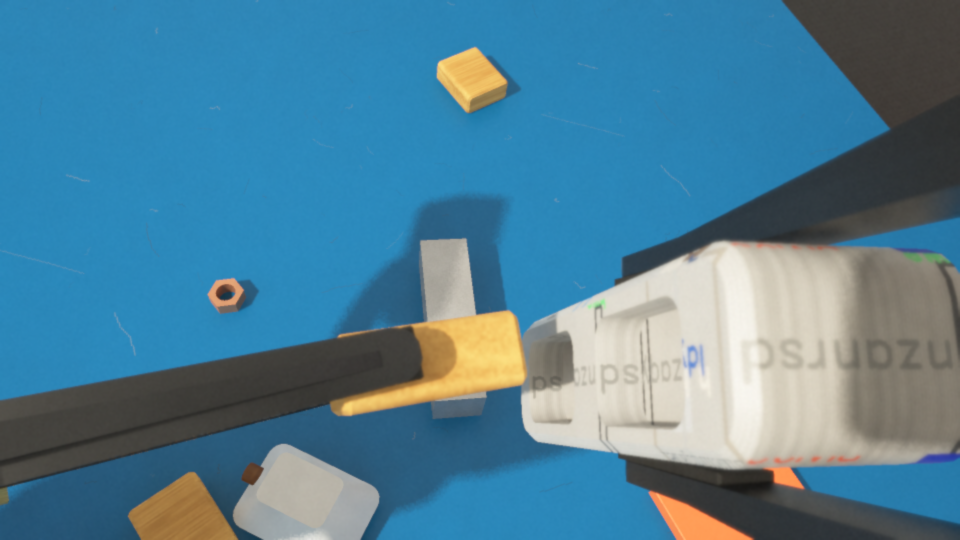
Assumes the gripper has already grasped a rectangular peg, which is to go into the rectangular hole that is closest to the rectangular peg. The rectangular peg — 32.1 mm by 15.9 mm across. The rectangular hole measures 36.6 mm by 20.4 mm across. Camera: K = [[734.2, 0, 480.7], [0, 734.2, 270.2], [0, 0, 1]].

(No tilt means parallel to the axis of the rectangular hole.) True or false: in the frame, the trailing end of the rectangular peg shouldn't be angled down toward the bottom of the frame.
True

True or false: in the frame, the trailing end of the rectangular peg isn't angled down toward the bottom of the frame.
False

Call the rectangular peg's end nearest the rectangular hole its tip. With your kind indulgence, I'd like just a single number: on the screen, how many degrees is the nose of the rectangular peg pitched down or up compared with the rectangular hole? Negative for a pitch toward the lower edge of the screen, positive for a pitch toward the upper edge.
+9°

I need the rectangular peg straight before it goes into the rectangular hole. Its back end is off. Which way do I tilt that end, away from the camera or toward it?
Away from the camera.

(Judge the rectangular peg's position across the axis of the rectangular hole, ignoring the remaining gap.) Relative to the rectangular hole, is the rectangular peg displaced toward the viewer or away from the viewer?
Toward the viewer

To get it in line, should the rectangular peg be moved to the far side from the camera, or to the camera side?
To the far side from the camera, 3.9 mm.

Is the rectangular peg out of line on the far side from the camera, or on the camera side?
On the camera side, 3.9 mm.

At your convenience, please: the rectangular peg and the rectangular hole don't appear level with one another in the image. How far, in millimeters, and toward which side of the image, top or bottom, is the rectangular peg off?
Toward the top, 6.3 mm

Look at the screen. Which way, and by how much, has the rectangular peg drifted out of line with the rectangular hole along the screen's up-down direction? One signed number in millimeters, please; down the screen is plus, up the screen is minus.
-6.3 mm

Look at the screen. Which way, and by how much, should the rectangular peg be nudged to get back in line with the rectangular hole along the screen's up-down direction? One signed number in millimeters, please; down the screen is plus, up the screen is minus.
+6.3 mm
